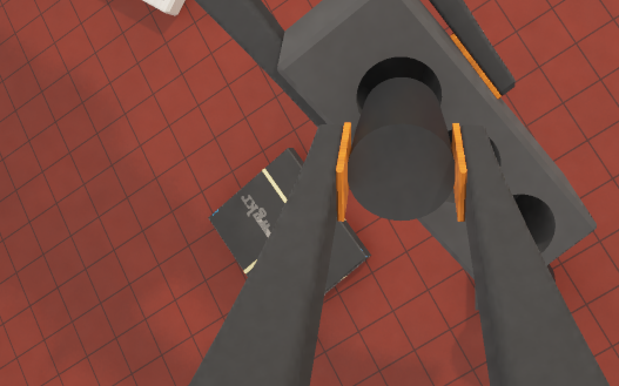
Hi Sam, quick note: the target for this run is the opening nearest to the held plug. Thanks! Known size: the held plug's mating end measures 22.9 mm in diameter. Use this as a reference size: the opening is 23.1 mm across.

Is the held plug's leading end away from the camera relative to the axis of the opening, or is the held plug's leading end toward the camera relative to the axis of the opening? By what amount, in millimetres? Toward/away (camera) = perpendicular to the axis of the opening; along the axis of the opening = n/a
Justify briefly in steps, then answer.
Leading end at [401, 113], opening at [399, 97]
Gap along the axis ≈ 5.7 mm
Pushed straight in, it lands at [399, 105]
Its miss has a component of 7.6 px away from the camera
Scale that way ≈ 3.44 px/mm
Offset = 7.6 / 3.44 = 2.2 mm
=> away, 2.2 mm

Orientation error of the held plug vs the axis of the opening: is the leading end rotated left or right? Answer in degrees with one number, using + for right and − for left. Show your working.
Leading end at [401, 113]
30 mm back along its center line: [401, 168]
If it were straight, that would be at [414, 164]
The difference has a component of 13.7 px left
At about 4.47 px/mm, that's 13.7 / 4.47 = 3.1 mm
Its rear end leans asin(3.1 / 30) = 6° that way, so its leading end points right
=> 6

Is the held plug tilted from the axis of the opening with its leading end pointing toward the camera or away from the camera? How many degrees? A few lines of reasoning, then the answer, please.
Leading end at [401, 113]
30 mm back along its center line: [401, 168]
If it were straight, that would be at [414, 164]
The difference has a component of 1.3 px away from the camera
At about 4.01 px/mm, that's 1.3 / 4.01 = 0.3 mm
Its rear end leans asin(0.3 / 30) = 1° that way, so its leading end points toward the camera
=> toward, 1°
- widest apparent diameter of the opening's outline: 86 px
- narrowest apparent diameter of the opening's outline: 79 px
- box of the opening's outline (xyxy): [356, 56, 441, 136]
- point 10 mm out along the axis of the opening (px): [403, 111]
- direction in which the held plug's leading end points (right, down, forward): [-0.01, -0.33, 0.94]
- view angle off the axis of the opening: 22°
